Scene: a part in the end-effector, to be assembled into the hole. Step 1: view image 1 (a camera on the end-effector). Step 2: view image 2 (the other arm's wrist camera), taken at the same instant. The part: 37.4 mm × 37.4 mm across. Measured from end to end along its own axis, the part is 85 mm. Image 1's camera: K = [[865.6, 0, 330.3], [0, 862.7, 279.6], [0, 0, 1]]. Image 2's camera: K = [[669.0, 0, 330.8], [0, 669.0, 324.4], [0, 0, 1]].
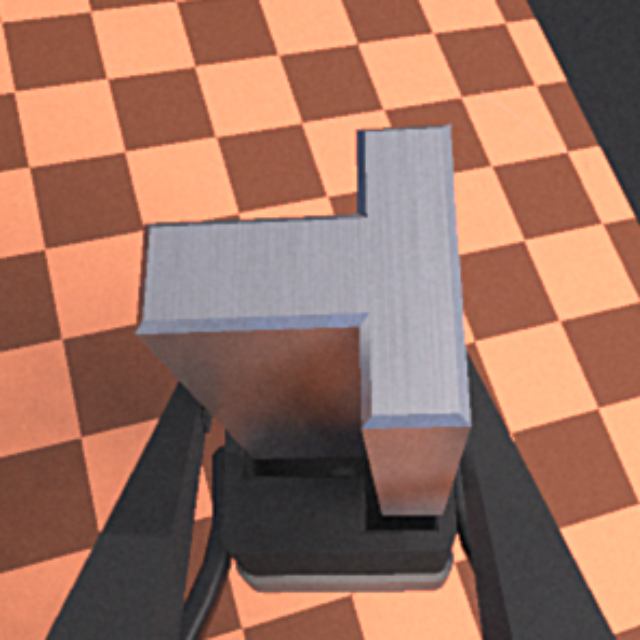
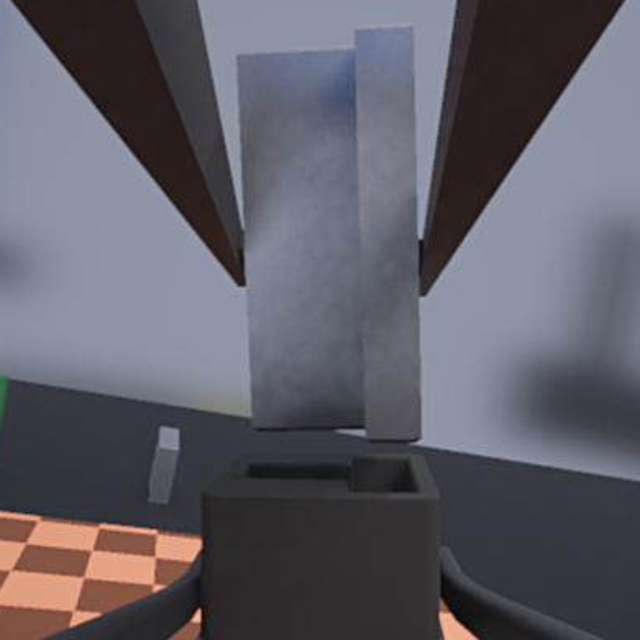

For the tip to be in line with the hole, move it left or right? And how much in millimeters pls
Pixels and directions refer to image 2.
left, 2.4 mm
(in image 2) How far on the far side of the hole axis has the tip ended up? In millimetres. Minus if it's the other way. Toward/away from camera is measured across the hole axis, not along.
-1.1
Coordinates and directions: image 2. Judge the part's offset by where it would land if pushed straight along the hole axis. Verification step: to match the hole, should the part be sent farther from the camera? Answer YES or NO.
YES
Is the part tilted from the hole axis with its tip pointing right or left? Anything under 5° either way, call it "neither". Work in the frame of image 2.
neither
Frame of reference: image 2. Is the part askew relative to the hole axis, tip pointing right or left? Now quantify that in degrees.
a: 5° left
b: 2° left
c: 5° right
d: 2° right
d
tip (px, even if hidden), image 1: (345, 423)
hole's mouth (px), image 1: (336, 435)
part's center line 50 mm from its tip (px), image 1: (323, 353)
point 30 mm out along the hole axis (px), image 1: (328, 387)
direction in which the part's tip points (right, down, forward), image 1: [0.08, 0.37, 0.93]
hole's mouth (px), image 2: (326, 471)
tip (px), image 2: (336, 424)
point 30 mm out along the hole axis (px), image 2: (326, 344)
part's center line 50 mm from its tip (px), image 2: (329, 210)
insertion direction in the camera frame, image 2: [0.00, 1.00, -0.01]
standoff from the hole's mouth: 11.3 mm
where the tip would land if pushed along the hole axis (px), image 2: (336, 472)
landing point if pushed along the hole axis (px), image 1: (347, 439)
